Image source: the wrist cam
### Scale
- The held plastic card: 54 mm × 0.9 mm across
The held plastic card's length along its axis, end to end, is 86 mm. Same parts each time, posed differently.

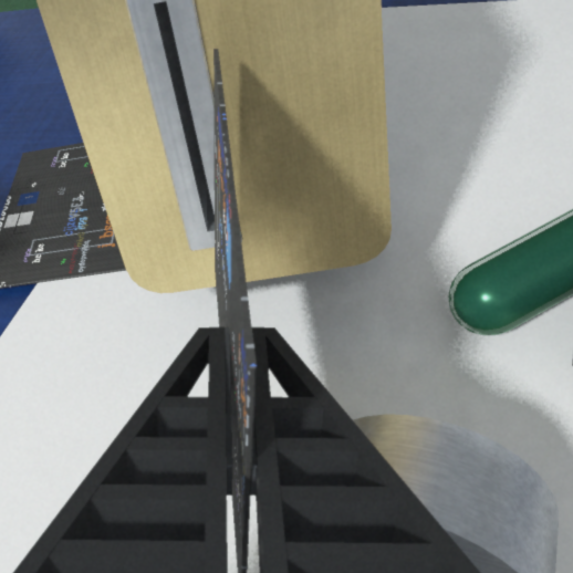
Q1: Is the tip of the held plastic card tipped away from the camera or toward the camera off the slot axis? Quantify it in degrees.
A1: Away, 1°
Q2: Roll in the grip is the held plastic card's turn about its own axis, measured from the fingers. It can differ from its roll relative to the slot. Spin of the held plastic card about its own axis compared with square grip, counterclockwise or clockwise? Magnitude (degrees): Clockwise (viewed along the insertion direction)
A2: 0°
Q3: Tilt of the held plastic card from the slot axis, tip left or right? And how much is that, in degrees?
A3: Left, 2°
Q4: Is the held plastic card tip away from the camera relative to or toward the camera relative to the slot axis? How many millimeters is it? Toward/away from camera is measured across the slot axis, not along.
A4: Away, 5.9 mm
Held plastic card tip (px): x=216, y=170
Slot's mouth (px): x=188, y=128
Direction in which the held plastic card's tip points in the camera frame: [-0.02, -0.67, 0.74]
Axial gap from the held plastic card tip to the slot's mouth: 7.2 mm

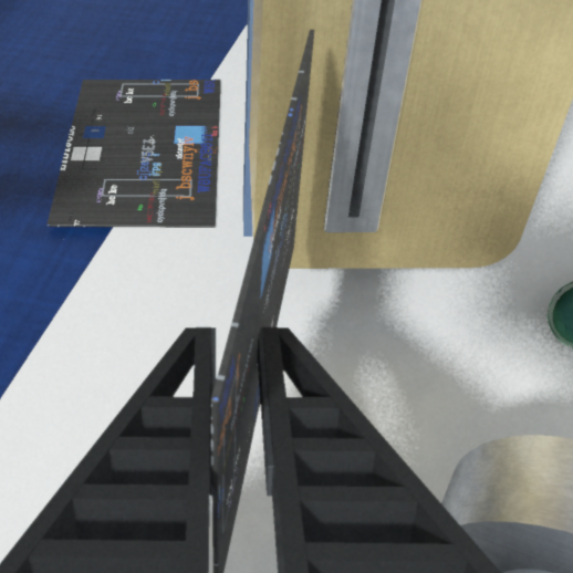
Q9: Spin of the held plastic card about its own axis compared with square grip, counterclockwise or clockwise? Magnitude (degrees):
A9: 0°
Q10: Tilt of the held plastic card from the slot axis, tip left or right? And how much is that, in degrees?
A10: Right, 11°
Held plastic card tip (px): x=301, y=150
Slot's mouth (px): x=369, y=117
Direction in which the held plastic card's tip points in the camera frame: [0.23, -0.73, 0.65]
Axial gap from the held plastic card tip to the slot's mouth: 9.6 mm

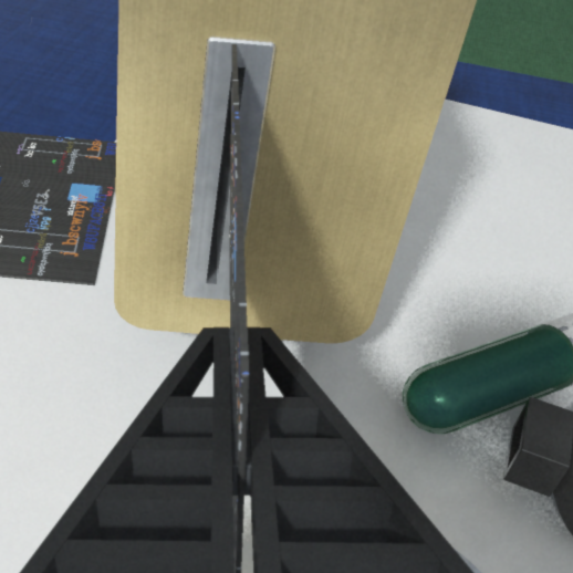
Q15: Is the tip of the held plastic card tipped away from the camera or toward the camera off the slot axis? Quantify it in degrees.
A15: 0°
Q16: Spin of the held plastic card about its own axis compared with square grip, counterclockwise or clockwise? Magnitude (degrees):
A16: 0°
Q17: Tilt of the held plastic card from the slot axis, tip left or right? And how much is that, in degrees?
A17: 0°
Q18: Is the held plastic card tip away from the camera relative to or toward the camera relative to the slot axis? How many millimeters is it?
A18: Toward, 5.5 mm
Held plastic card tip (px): x=232, y=165
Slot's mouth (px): x=223, y=187
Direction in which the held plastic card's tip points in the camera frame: [0.03, -0.68, 0.73]
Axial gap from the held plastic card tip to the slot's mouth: 0.2 mm

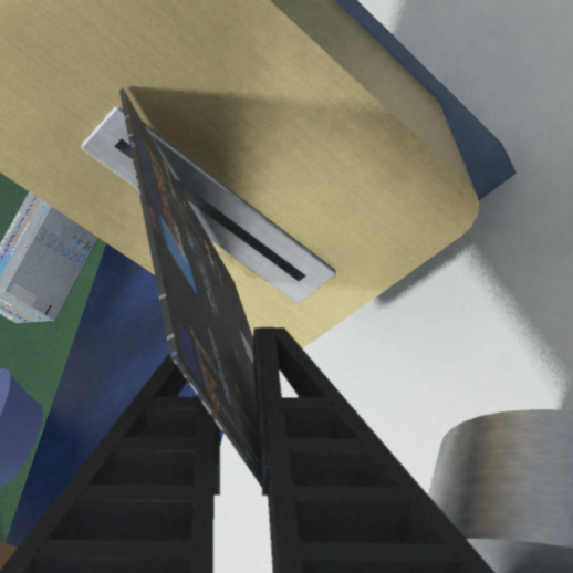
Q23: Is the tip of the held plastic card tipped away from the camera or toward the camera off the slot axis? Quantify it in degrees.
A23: Away, 7°
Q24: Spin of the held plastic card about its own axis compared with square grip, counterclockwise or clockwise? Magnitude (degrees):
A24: Counterclockwise, 25°
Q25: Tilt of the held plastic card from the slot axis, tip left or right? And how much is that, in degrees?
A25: Left, 9°
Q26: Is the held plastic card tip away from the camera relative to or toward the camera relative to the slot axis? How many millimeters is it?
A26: Toward, 6.2 mm
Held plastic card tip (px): x=181, y=194
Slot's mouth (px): x=216, y=215
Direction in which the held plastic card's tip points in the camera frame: [-0.13, -0.58, 0.80]
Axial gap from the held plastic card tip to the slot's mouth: 1.2 mm

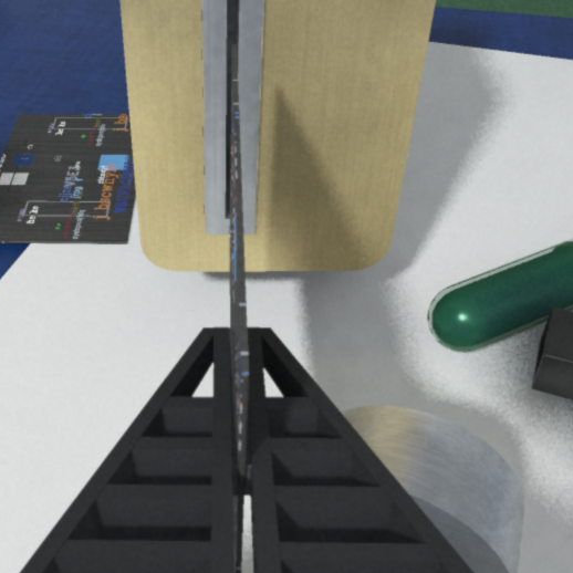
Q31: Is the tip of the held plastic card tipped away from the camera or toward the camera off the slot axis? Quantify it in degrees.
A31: 0°
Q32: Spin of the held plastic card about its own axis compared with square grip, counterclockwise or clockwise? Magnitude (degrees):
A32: 0°
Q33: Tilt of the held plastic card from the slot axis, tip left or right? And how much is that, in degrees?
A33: 0°
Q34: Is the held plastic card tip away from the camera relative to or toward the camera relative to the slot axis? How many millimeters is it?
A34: 0.0 mm
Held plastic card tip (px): x=232, y=165
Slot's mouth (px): x=231, y=120
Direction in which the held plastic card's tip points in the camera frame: [0.03, -0.68, 0.73]
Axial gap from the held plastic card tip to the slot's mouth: 19.1 mm

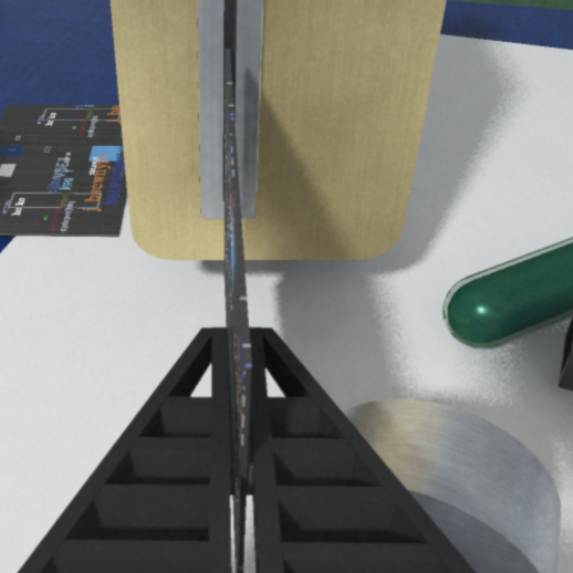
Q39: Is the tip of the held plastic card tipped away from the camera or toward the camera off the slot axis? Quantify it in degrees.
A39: 0°
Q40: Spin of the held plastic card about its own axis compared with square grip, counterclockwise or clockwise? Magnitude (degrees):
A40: 0°
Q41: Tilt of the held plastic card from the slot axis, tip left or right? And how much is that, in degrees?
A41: Left, 1°
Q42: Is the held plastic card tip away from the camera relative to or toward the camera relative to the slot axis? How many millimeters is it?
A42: Away, 14.5 mm
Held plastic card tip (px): x=226, y=170
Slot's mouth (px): x=229, y=89
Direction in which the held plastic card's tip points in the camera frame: [0.01, -0.67, 0.75]
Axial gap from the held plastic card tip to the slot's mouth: 8.3 mm

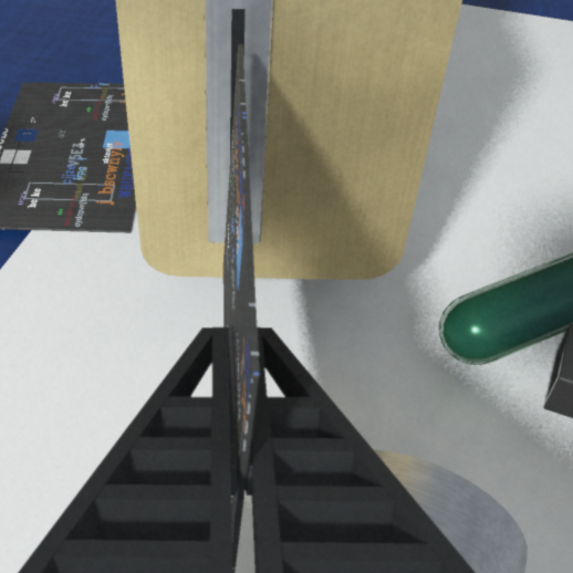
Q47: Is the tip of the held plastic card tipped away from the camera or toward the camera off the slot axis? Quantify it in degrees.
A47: Away, 5°
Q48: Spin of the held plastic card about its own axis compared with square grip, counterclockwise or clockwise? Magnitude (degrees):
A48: Clockwise, 3°
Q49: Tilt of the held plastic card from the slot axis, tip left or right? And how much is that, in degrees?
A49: Left, 2°
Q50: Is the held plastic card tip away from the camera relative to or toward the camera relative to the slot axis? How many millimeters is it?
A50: Away, 3.3 mm
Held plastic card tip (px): x=231, y=165
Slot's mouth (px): x=236, y=131
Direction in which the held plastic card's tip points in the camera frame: [0.03, -0.68, 0.73]
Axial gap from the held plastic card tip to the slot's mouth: 7.8 mm

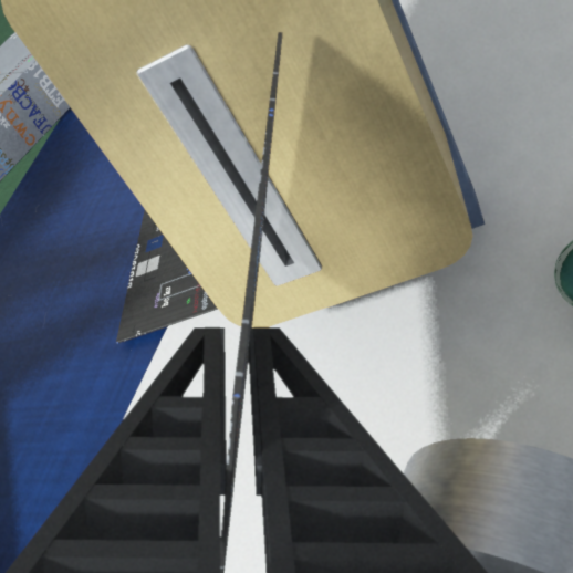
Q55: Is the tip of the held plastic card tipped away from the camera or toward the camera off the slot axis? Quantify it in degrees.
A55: Toward, 2°
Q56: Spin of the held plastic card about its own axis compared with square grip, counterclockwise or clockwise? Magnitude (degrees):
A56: Clockwise, 2°
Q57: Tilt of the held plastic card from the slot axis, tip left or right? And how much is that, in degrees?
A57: Right, 4°
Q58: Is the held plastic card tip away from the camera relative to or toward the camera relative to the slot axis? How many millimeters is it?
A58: Toward, 11.3 mm
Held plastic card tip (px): x=268, y=153
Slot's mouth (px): x=237, y=180
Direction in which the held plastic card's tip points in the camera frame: [0.14, -0.72, 0.68]
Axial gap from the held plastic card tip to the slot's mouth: 6.0 mm
